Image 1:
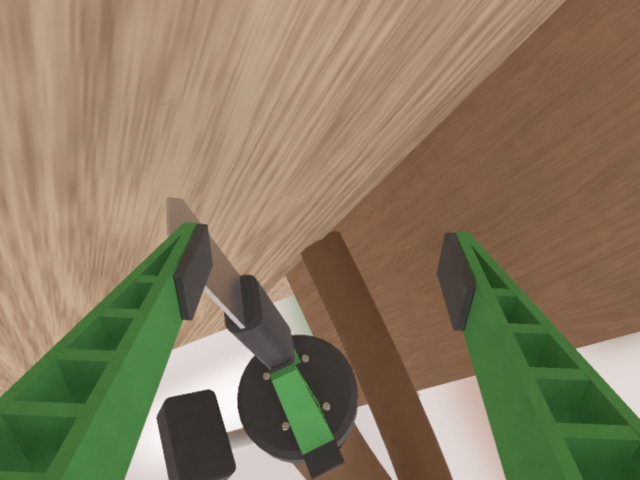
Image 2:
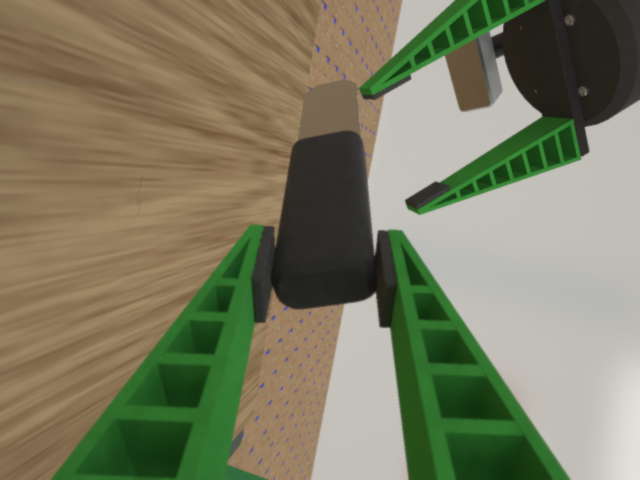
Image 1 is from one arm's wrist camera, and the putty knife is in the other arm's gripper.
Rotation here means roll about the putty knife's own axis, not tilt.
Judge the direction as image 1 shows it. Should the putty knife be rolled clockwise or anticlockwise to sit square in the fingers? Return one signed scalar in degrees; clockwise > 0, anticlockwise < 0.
-14

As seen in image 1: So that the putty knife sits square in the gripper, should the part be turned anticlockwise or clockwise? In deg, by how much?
14° anticlockwise

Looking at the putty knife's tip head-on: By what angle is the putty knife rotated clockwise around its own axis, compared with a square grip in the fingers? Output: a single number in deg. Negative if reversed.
14
